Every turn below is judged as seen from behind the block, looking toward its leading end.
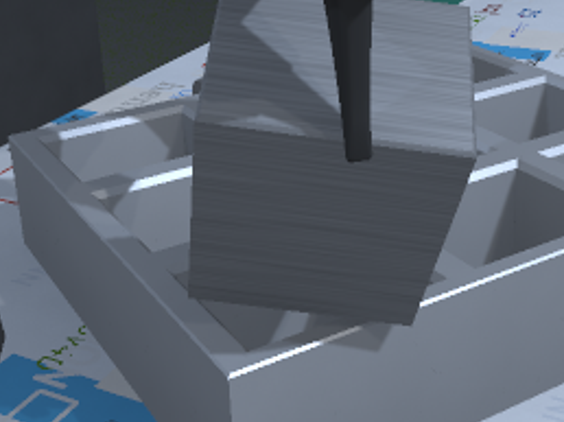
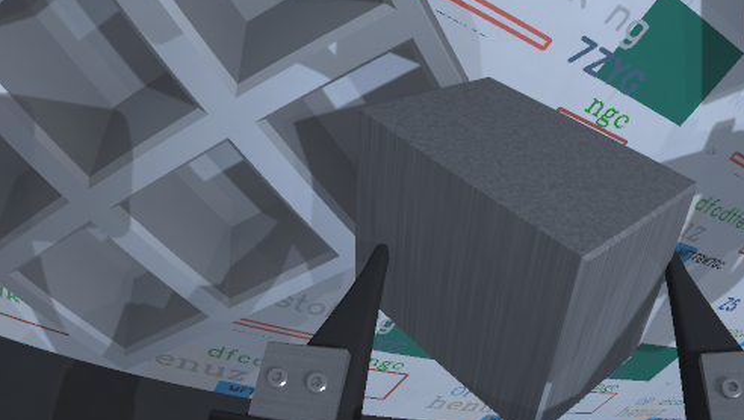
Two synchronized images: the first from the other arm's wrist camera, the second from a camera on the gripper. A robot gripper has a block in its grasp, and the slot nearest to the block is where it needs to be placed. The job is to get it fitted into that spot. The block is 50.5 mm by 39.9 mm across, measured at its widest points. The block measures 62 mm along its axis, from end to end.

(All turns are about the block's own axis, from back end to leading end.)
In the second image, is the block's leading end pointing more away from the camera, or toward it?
Away
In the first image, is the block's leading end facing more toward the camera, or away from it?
Away
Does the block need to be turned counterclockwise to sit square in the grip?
Yes
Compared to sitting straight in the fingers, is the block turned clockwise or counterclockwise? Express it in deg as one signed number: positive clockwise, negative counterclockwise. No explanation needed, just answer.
+13
